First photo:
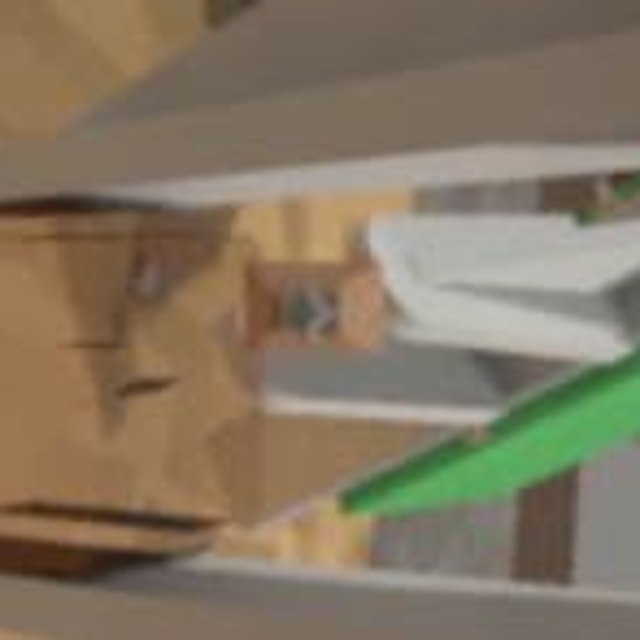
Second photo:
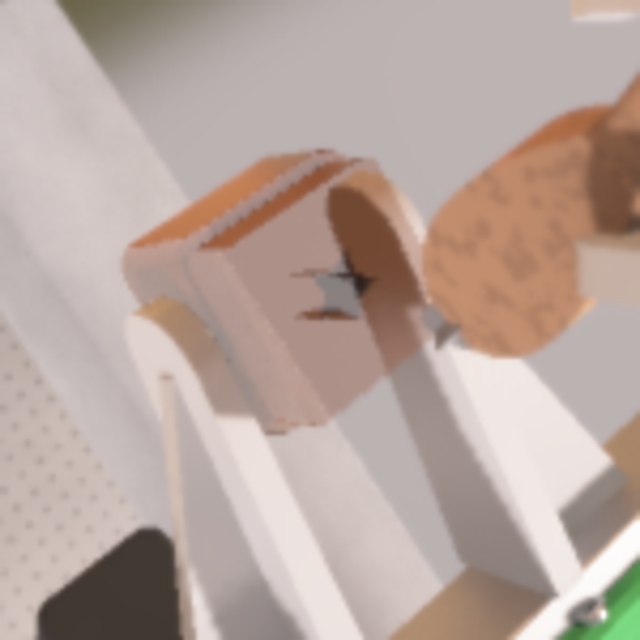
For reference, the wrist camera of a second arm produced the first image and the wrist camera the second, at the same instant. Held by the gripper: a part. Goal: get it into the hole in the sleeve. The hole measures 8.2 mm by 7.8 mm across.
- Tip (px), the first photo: x=301, y=314
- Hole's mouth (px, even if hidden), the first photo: x=139, y=374
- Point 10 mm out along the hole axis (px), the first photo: x=201, y=369
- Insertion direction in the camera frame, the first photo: [-0.60, 0.00, -0.80]
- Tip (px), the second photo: x=443, y=332
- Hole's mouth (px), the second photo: x=343, y=288
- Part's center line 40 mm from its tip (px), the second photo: x=597, y=180
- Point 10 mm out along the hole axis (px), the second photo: x=390, y=288
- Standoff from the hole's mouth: 25 mm
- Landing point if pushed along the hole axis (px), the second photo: x=320, y=327
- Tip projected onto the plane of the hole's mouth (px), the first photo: x=161, y=317

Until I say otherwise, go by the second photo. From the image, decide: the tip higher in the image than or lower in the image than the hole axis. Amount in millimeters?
Lower, 4 mm

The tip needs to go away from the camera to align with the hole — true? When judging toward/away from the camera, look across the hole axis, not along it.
Yes

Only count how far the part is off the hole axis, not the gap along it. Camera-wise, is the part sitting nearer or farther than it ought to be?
nearer

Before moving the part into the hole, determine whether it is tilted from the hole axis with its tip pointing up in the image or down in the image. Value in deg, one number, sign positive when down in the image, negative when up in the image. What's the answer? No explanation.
+19

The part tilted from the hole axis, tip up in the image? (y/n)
No

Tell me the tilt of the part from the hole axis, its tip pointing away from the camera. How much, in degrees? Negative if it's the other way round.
+15

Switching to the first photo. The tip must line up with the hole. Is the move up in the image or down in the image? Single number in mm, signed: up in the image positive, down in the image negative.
-5

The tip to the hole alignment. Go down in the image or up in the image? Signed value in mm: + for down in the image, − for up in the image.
+5
